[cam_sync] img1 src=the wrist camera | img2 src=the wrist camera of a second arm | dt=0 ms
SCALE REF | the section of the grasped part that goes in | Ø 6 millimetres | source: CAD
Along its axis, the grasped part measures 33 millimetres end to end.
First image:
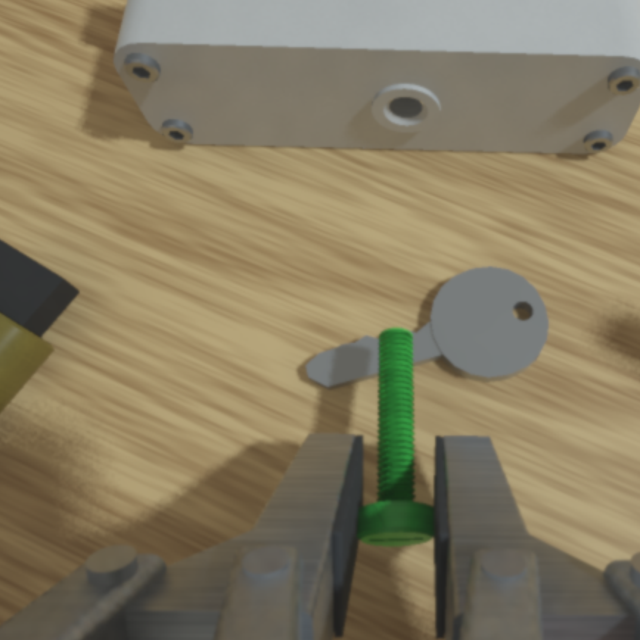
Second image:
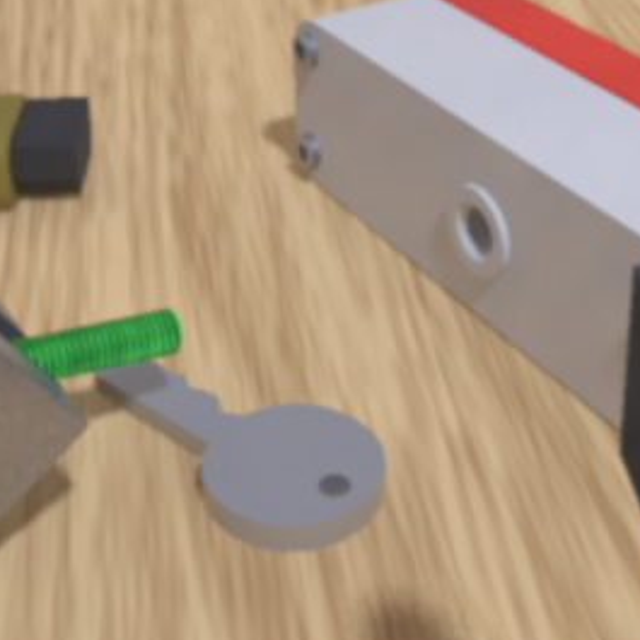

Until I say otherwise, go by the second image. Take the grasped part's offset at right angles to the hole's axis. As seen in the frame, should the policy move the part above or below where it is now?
Below
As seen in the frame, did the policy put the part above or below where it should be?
Above
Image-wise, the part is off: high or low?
High
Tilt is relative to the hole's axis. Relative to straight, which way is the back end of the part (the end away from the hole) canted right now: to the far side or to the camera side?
Camera side
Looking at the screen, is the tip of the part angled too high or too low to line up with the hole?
Too low
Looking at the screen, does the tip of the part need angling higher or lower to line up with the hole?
Higher
